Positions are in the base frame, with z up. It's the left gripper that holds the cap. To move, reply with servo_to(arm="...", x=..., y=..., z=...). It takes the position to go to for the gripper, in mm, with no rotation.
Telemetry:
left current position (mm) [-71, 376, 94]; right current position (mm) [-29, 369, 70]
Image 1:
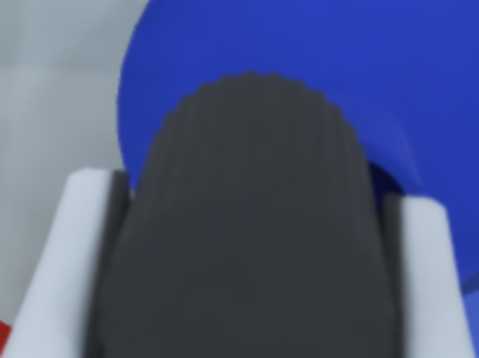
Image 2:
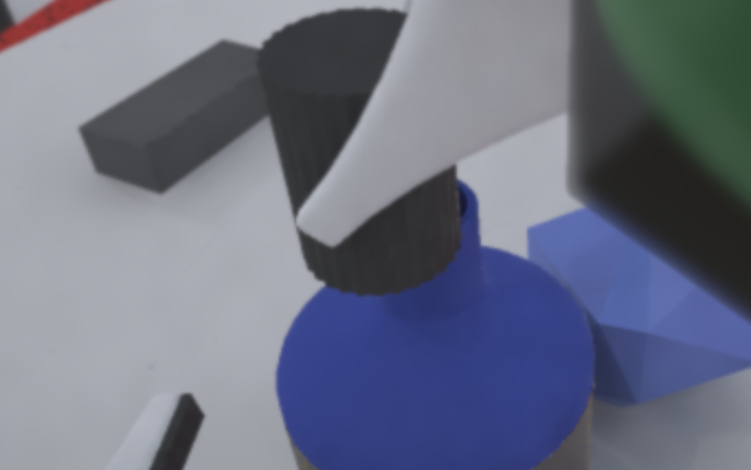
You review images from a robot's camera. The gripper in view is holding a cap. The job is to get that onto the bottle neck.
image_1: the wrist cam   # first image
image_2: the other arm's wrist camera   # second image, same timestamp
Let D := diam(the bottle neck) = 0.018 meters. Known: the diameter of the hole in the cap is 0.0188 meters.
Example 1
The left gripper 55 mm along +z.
servo_to(arm="left", x=-71, y=376, z=149)
